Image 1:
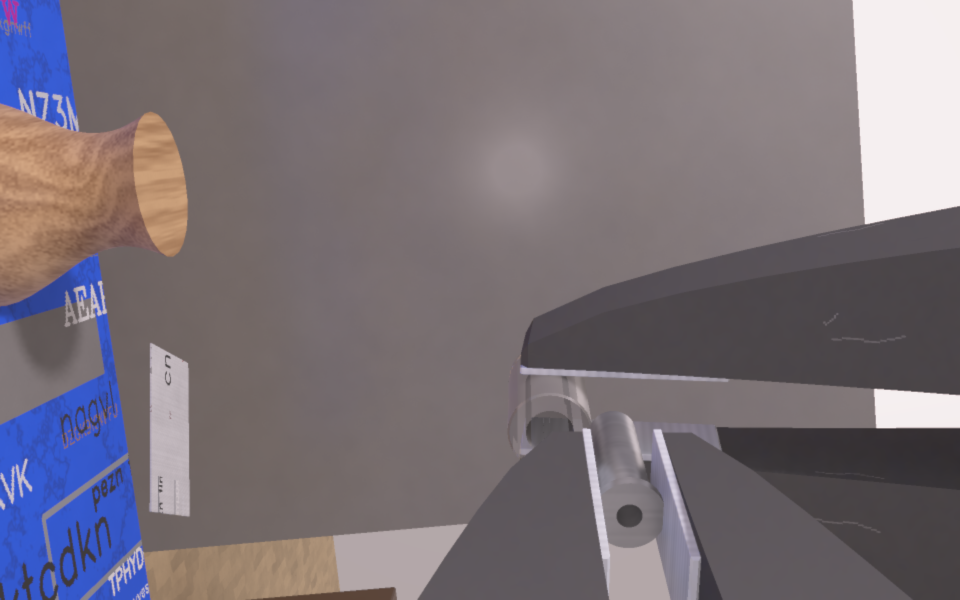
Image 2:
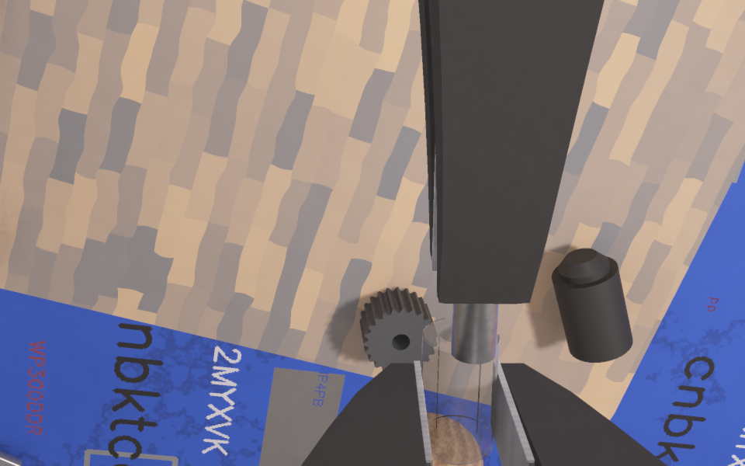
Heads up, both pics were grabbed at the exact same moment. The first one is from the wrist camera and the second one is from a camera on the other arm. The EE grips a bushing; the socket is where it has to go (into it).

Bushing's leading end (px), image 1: (612, 432)
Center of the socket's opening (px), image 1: (549, 432)
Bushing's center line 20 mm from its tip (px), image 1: (622, 483)
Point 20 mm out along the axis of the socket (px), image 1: (553, 483)
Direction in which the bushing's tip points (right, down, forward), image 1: [0.03, -0.31, 0.95]
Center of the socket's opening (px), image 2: (460, 333)
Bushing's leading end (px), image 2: (473, 353)
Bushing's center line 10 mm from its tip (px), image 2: (475, 305)
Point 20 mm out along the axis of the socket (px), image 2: (464, 243)
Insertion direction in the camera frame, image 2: [0.00, 0.94, 0.35]
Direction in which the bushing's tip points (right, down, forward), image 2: [0.00, 0.94, 0.35]
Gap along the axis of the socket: 1.8 mm
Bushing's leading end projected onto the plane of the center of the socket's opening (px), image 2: (472, 361)
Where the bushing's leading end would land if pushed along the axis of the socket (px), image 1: (611, 427)
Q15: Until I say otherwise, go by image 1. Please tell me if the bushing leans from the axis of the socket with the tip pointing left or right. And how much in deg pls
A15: 0 deg
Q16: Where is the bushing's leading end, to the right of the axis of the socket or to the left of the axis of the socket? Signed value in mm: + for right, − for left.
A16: 11.5
